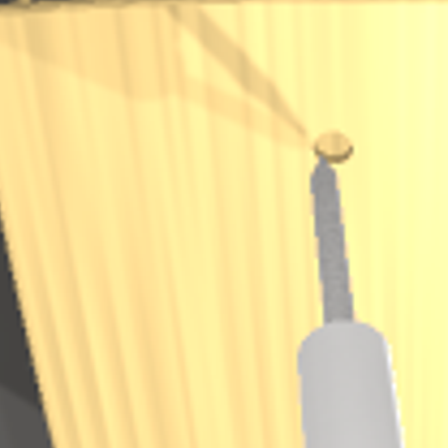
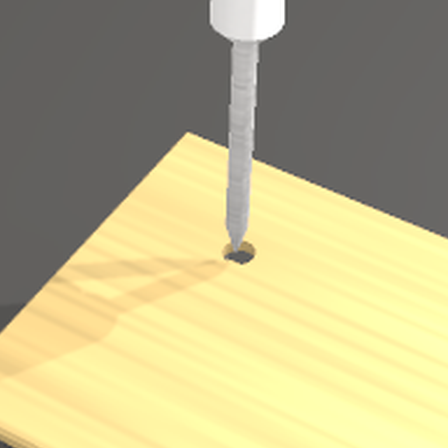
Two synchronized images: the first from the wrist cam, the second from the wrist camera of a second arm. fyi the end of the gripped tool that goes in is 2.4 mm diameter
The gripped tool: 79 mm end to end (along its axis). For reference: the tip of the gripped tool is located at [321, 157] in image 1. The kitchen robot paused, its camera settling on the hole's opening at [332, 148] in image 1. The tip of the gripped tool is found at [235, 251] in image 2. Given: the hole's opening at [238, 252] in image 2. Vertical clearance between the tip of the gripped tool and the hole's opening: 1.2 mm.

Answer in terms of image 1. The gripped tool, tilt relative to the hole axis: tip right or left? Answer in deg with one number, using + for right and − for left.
-6.8
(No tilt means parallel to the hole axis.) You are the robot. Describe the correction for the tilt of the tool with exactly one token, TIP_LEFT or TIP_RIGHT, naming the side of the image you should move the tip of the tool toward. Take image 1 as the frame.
TIP_RIGHT
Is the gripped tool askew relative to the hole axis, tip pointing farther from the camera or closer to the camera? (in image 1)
Farther
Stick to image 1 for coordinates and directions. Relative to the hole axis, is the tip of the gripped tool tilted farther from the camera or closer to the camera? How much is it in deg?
Farther, 1.5 deg
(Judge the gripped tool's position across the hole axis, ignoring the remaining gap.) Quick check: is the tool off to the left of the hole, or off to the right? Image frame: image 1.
It's off to the left.
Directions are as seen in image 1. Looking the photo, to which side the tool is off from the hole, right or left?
Left
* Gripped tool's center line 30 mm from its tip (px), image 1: [345, 369]
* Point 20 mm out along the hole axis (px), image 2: [235, 111]
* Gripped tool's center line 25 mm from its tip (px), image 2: [245, 51]
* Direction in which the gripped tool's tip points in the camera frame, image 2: [-0.03, 0.76, 0.65]
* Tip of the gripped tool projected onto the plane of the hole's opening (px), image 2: [236, 258]
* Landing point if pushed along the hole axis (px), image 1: [322, 150]
